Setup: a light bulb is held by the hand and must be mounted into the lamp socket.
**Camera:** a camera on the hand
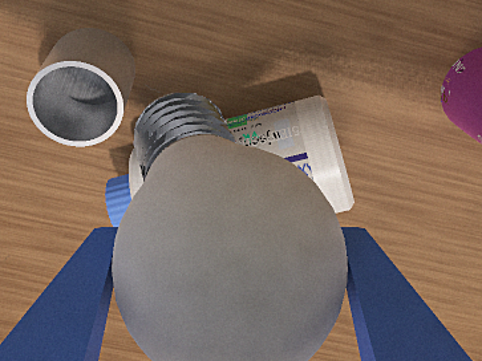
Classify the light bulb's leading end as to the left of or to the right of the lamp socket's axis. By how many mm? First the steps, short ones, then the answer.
Leading end at [178, 130], lamp socket at [75, 105]
Gap along the axis ≈ 28.1 mm
Pushed straight in, it lands at [185, 86]
Its miss has a component of 99.2 px to the right
Scale that way ≈ 3.16 px/mm
Offset = 99.2 / 3.16 = 31.4 mm
Final answer: 31.4 mm right
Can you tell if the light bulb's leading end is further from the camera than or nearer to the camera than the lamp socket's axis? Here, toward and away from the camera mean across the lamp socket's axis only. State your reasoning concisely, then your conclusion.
Leading end at [178, 130], lamp socket at [75, 105]
Gap along the axis ≈ 28.1 mm
Pushed straight in, it lands at [185, 86]
Its miss has a component of 49.4 px nearer to the camera
Scale that way ≈ 2.76 px/mm
Offset = 49.4 / 2.76 = 17.9 mm
Final answer: Nearer
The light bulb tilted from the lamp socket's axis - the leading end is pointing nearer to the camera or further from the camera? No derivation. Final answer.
Further
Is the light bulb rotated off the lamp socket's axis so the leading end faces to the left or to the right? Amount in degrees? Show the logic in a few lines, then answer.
Leading end at [178, 130]
50 mm back along its center line: [223, 245]
If it were straight, that would be at [161, 253]
The difference has a component of 56.9 px to the right
At about 4.75 px/mm, that's 56.9 / 4.75 = 12.0 mm
Its rear end leans asin(12.0 / 50) = 14° that way, so its leading end points to the left
Final answer: 14° left
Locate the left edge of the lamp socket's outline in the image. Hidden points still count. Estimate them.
[33, 92]
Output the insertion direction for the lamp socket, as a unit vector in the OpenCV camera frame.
[0.00, -0.41, 0.91]
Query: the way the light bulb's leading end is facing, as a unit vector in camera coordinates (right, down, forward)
[-0.26, -0.38, 0.89]
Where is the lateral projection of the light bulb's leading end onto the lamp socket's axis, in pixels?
[53, 151]
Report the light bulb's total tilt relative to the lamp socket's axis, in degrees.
15
